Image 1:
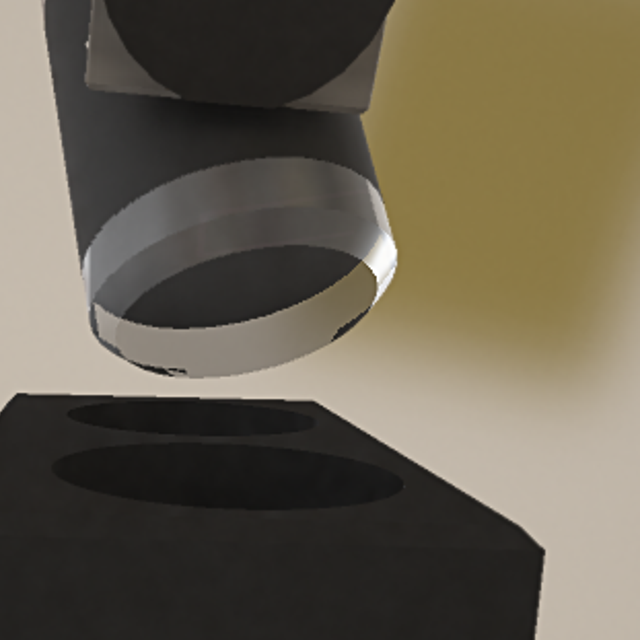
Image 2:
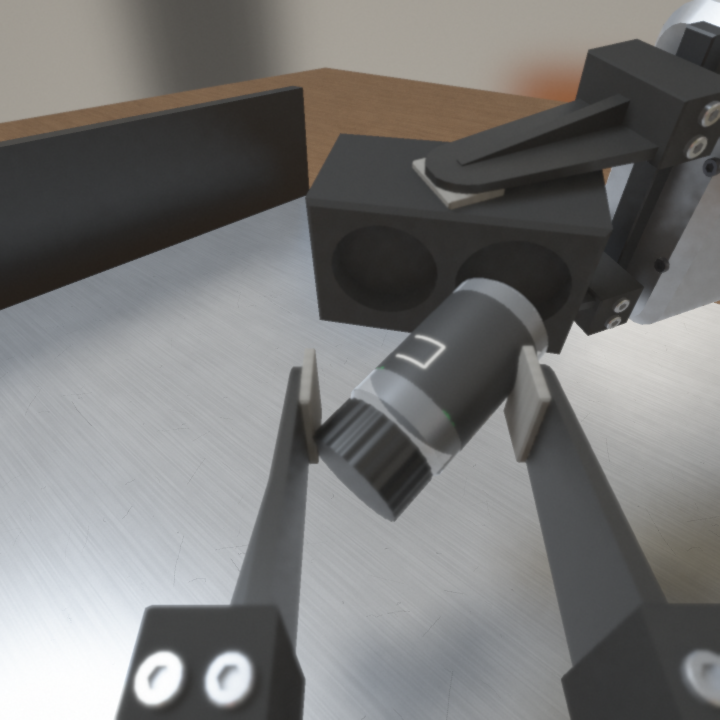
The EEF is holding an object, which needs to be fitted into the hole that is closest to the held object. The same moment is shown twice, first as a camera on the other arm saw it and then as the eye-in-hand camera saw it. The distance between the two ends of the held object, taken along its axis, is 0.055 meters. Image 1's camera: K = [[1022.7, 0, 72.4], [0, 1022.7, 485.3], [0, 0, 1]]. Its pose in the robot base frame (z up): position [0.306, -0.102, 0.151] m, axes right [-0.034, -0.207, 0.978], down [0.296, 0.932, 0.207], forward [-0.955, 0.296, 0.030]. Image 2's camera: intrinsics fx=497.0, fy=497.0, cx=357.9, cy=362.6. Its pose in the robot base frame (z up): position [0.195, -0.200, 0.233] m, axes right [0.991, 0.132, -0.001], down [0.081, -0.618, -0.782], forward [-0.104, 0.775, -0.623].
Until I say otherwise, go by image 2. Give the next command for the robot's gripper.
Tilt the object's back end 32 degrees right and 5 degrees towards the camera, pivoting on its leading end. Shift the object 1 mm right and 2 mm away from the camera. Then push it straight in.
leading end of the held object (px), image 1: (244, 319)
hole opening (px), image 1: (223, 470)
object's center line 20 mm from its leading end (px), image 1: (204, 128)
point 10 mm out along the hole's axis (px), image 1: (229, 355)
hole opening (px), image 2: (511, 288)
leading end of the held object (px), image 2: (504, 316)
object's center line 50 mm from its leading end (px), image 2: (367, 461)
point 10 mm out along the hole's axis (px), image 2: (509, 313)
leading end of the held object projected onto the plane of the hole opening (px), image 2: (505, 283)
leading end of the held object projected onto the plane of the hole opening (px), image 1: (236, 467)

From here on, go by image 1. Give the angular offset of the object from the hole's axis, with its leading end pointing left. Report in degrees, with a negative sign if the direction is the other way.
-13
